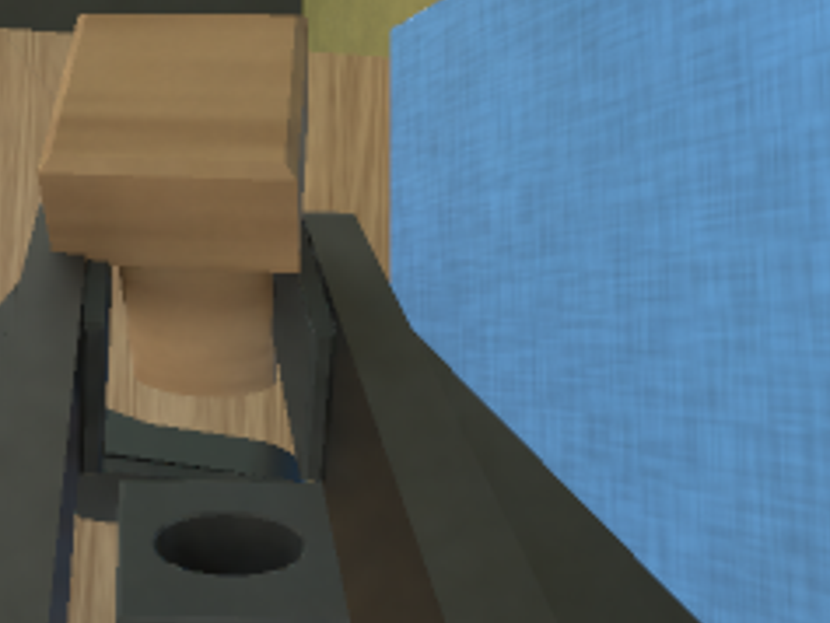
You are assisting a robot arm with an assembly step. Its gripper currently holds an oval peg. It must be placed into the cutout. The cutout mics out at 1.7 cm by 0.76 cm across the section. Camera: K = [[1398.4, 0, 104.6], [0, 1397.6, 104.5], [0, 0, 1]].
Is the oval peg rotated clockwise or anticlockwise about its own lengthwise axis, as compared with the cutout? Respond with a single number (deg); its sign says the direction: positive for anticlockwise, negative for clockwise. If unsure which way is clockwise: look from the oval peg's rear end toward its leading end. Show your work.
Across its leading end, its midline runs from (142, 375) to (269, 382)
Matched to the cutout, that would run from (141, 381) to (269, 376)
So it's rolled about 7° clockwise
Final answer: -7
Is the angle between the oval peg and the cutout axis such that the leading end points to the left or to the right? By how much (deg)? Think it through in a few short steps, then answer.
Leading end at (205, 378)
30 mm back along its center line: (186, 169)
If it were straight, that would be at (211, 177)
The difference has a component of 25.5 px to the left
At about 11.28 px/mm, that's 25.5 / 11.28 = 2.3 mm
Its rear end leans asin(2.3 / 30) = 4° that way, so its leading end points to the right
Final answer: Right, 4 deg
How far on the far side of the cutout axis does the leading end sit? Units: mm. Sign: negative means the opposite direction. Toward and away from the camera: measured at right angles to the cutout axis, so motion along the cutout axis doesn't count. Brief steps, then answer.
Leading end at (205, 378), cutout at (229, 543)
Gap along the axis ≈ 27.8 mm
Pushed straight in, it lands at (200, 520)
Its miss has a component of 20.1 px further from the camera
Scale that way ≈ 7.8 px/mm
Offset = 20.1 / 7.8 = 2.6 mm
Final answer: 2.6
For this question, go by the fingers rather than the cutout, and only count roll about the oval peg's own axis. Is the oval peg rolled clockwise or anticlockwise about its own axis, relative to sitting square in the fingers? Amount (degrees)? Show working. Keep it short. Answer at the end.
Across its leading end, its midline runs from (142, 375) to (269, 382)
Square in the fingers, that would run from (141, 381) to (269, 376)
So it's rolled about 7° clockwise
Final answer: Clockwise, 7 deg
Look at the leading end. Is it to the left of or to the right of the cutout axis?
Left
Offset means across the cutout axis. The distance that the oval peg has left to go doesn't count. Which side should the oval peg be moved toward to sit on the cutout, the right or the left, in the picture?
right
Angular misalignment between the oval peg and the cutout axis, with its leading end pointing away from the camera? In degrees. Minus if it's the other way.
-2
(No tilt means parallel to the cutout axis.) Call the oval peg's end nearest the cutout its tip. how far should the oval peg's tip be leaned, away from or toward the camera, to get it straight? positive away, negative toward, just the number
+2°
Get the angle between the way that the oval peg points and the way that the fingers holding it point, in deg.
66 deg
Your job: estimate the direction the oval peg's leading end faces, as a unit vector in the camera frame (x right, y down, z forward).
[0.10, 0.75, 0.65]
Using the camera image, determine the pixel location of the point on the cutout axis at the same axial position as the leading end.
(237, 401)
